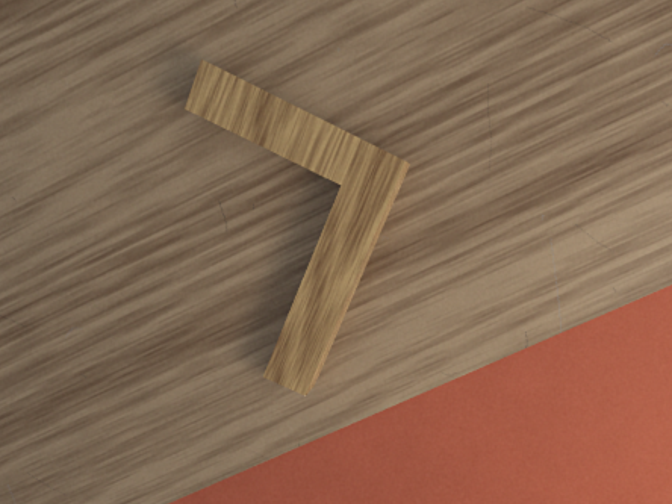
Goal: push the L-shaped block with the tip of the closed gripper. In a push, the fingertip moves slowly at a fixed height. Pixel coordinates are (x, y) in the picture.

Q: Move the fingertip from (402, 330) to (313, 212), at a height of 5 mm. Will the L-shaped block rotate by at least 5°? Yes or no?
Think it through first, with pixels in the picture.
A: In the picture, it goes mostly up.
The center of mass is at (314, 218).
The push's line passes through the center of mass.
Pushing up, through the center of mass, slides it with almost no turn.
Answer: No
